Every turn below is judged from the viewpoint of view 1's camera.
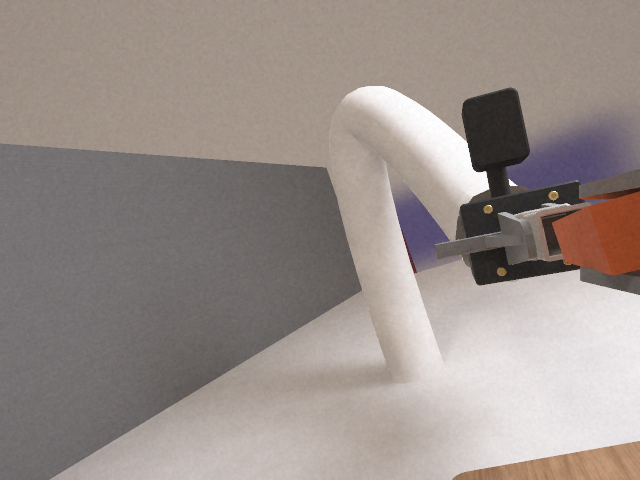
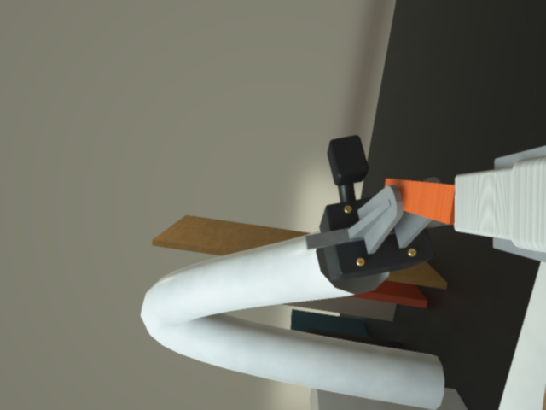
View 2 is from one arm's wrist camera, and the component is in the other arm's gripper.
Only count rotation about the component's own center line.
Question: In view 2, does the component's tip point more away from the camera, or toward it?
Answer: toward
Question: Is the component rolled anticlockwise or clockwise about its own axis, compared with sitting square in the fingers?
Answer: anticlockwise
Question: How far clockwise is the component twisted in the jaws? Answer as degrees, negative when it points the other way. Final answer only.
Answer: -16
